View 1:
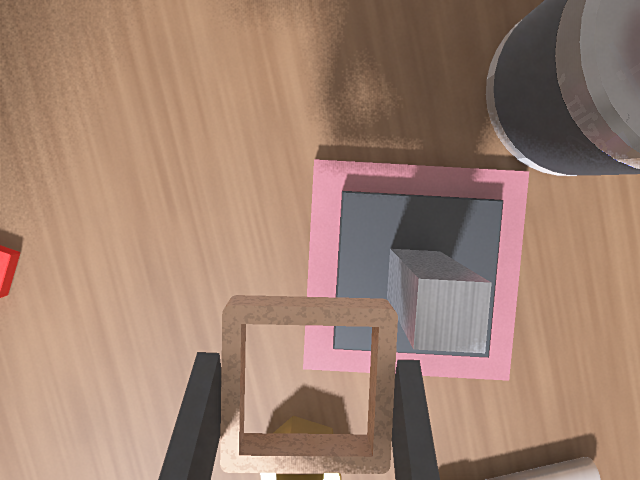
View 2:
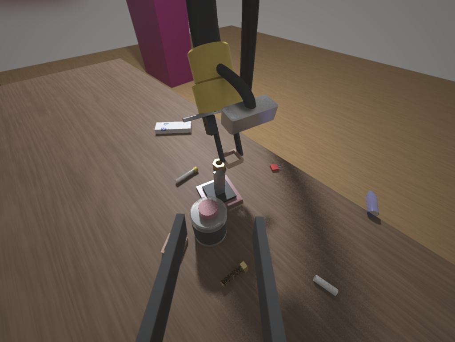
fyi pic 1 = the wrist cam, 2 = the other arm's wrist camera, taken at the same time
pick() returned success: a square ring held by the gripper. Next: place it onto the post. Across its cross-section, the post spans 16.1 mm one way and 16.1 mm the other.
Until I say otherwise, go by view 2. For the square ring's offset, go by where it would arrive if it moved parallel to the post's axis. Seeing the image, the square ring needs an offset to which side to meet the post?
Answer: The left
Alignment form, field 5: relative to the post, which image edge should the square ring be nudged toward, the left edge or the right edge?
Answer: Left edge
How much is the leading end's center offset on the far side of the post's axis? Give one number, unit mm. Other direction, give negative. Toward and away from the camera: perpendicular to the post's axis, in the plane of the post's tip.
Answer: 25.1
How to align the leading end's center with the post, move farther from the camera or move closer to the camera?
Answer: Closer
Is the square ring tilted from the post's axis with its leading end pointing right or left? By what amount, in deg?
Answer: Right, 2 degrees
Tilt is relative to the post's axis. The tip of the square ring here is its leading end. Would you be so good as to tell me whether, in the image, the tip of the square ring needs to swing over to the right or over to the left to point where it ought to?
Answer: It needs to swing 2° over to the left.
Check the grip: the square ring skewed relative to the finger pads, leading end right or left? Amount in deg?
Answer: Unclear from this view: somewhere between 16 degrees left and 36 degrees right. A closer look or another angle would help.
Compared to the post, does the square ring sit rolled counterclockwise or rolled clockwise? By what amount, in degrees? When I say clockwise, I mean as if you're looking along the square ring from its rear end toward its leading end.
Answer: Counterclockwise, 1 degree
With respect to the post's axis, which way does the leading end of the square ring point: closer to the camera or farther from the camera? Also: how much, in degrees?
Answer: Farther, 1 degree
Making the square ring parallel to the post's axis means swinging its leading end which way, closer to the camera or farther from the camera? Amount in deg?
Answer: Closer, 1 degree
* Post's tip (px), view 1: (452, 316)
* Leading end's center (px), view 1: (307, 374)
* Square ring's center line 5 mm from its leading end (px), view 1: (308, 383)
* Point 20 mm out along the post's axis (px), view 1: (478, 344)
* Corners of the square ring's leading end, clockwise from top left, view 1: (229, 294), (390, 298), (382, 450), (226, 448)
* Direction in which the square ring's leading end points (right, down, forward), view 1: [-0.05, -0.11, 0.99]
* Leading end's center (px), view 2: (231, 160)
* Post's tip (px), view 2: (219, 173)
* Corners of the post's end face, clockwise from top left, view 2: (213, 171), (221, 169), (225, 174), (217, 178)
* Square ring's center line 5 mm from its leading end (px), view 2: (231, 158)
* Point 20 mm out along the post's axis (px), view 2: (219, 165)
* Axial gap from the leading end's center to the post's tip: 8.8 mm
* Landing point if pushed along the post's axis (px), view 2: (231, 163)
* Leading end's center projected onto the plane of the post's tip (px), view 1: (309, 359)
